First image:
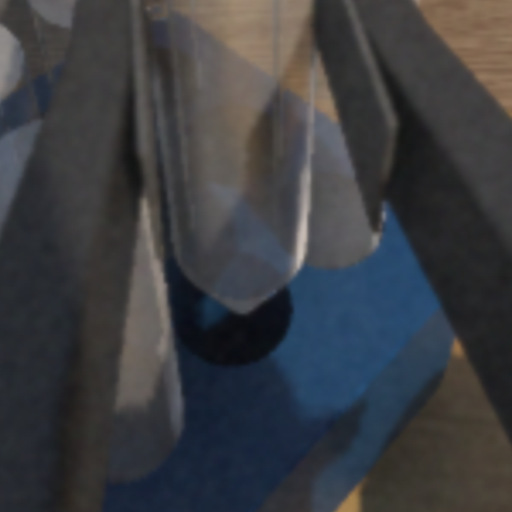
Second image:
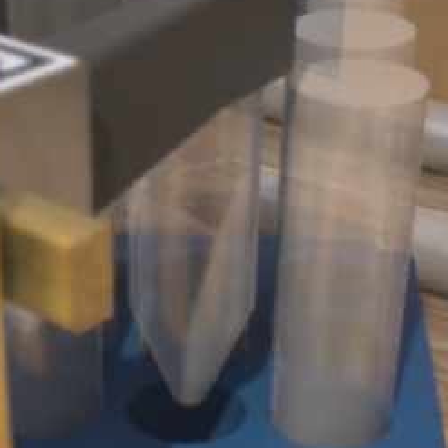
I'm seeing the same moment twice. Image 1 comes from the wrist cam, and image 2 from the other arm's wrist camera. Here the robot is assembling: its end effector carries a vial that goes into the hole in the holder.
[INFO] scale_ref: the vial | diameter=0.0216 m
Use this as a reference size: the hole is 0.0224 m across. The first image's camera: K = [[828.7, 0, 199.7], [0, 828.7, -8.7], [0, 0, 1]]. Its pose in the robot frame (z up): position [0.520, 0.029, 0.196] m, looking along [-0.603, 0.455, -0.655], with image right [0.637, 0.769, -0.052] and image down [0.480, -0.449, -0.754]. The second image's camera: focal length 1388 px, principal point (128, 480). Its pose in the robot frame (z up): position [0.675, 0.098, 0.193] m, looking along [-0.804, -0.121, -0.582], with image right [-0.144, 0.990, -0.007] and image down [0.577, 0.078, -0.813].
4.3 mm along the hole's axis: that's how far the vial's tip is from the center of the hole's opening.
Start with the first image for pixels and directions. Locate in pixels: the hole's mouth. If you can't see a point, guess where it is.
(231, 305)
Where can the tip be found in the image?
(241, 299)
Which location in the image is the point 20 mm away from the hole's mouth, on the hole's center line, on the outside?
(228, 245)
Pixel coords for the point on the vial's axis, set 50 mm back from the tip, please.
(234, 115)
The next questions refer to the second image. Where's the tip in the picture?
(189, 397)
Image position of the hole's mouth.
(186, 410)
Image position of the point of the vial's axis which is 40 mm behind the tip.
(194, 190)
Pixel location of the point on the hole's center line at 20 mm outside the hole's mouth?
(188, 314)
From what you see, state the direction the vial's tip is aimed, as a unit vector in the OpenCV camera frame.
[0.01, 0.81, 0.58]
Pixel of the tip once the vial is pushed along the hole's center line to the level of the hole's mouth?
(189, 416)
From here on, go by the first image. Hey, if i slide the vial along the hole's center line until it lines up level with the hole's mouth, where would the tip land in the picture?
(242, 311)
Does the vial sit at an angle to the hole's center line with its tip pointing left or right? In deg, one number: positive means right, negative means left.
0
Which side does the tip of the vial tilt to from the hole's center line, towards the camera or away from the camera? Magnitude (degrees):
0°
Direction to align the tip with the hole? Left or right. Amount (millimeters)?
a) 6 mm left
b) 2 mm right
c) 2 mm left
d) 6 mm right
c
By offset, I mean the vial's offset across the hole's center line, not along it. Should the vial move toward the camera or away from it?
away
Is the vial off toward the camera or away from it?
toward
